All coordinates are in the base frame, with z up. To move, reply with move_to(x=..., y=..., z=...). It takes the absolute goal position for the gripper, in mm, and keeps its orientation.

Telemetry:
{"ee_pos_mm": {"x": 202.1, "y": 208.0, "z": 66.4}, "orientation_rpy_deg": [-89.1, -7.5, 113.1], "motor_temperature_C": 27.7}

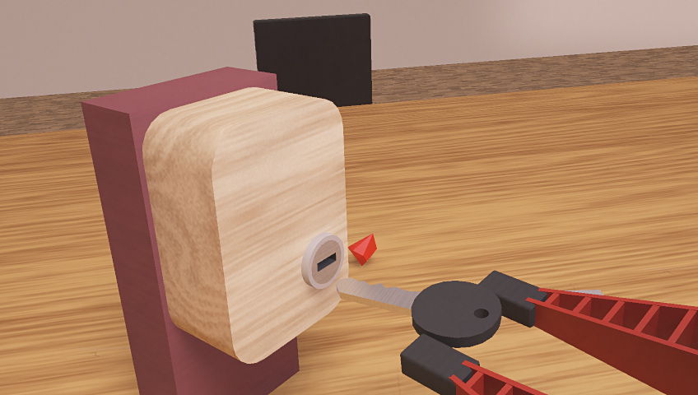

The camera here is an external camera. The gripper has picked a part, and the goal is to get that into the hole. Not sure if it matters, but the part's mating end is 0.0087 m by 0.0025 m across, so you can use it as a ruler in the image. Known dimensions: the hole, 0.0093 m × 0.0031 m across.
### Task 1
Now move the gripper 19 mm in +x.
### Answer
move_to(x=221.1, y=208.0, z=66.4)
